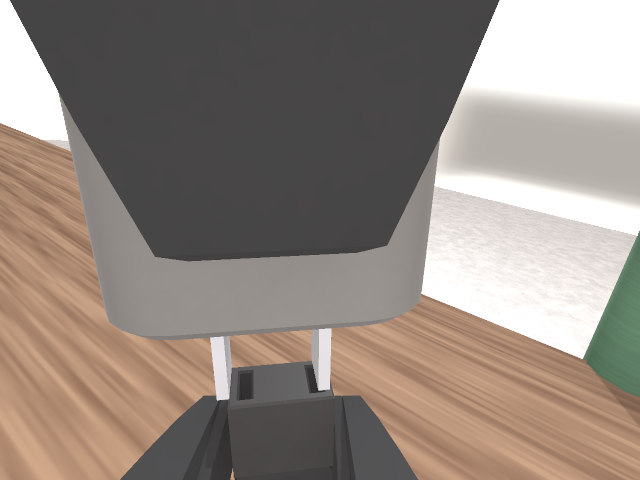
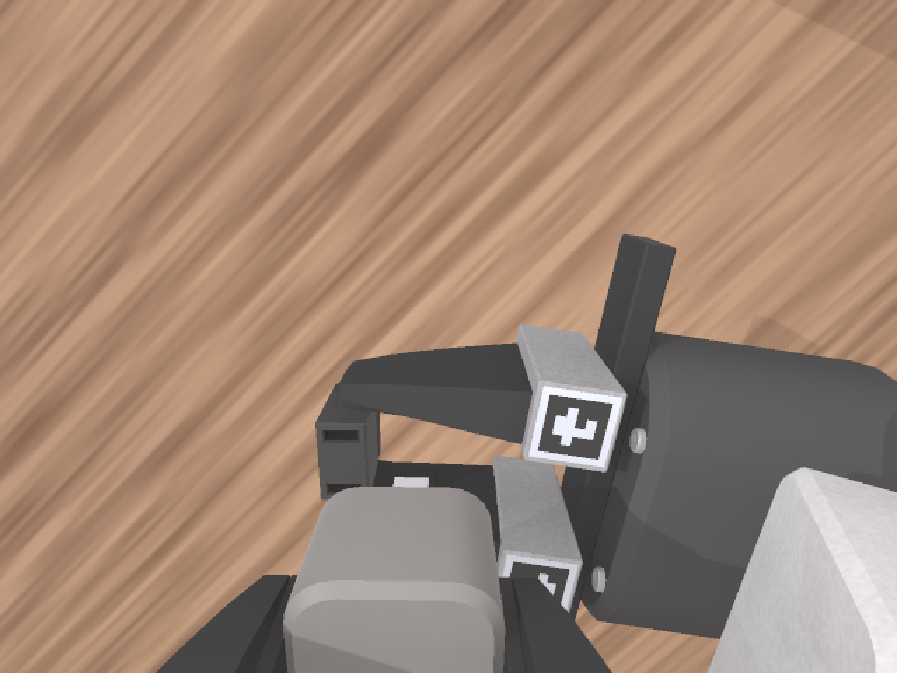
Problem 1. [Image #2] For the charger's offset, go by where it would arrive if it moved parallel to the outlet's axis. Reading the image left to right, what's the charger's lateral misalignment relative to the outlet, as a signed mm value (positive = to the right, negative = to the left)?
+15.6 mm
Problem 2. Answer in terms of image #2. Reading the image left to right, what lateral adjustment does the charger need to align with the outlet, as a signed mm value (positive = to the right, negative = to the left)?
-15.6 mm
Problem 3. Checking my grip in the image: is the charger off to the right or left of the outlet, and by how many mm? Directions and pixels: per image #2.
Right, 15.6 mm
